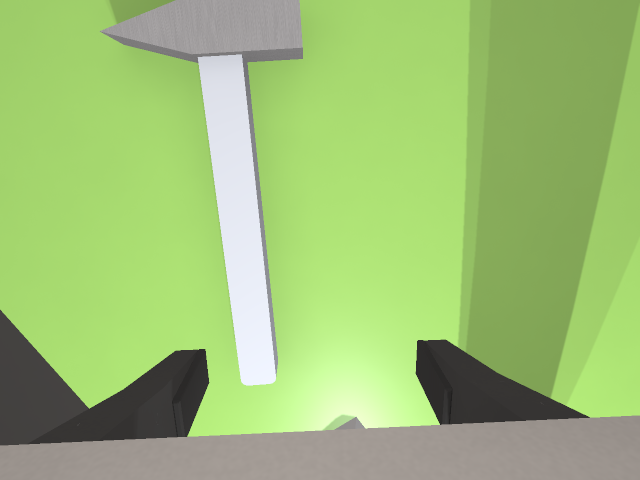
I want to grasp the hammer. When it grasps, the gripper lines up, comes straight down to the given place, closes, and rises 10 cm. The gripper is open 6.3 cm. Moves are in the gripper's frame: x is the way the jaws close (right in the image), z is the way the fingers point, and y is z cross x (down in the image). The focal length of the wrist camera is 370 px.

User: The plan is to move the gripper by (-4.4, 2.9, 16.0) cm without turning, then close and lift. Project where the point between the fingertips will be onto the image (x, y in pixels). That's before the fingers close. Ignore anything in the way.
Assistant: (249, 275)

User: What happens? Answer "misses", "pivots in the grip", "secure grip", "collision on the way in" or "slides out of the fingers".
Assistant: pivots in the grip
